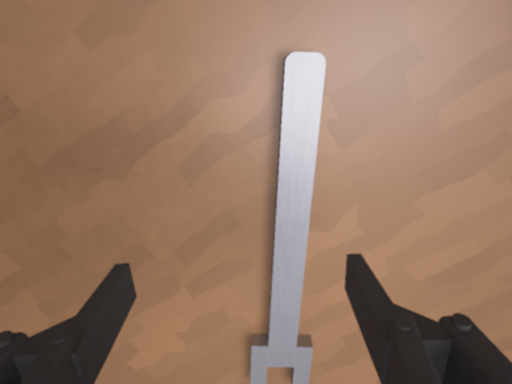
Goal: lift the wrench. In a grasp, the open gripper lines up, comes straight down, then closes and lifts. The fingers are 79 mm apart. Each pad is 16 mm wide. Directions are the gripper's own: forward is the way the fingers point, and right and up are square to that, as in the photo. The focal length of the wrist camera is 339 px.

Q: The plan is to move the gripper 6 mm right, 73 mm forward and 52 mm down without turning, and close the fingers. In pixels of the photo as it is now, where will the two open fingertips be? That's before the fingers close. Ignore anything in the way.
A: [196, 274] and [322, 269]

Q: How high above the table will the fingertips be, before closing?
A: 8 mm

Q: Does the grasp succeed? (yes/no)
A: yes

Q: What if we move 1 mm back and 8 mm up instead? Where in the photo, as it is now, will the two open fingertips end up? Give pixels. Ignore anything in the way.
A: [128, 264] and [347, 255]

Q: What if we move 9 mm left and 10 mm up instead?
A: [102, 259] and [320, 250]
